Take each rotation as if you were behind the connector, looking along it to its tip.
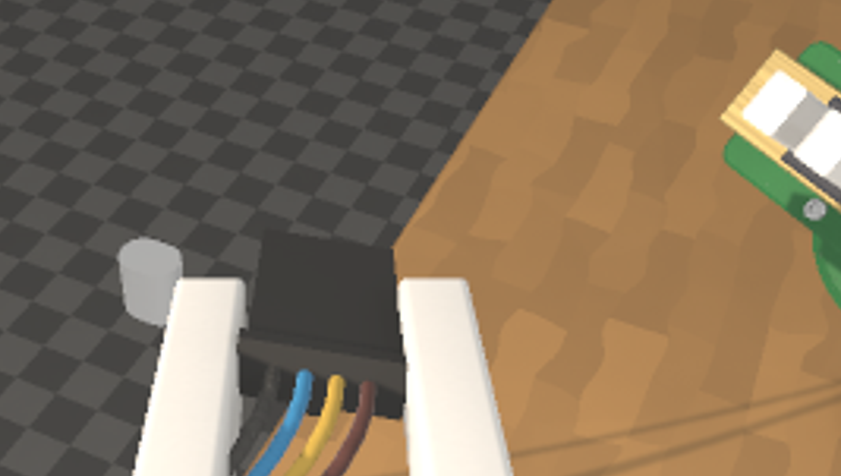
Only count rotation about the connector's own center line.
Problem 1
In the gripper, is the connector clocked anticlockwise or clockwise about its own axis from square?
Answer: clockwise

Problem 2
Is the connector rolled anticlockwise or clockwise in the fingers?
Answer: clockwise
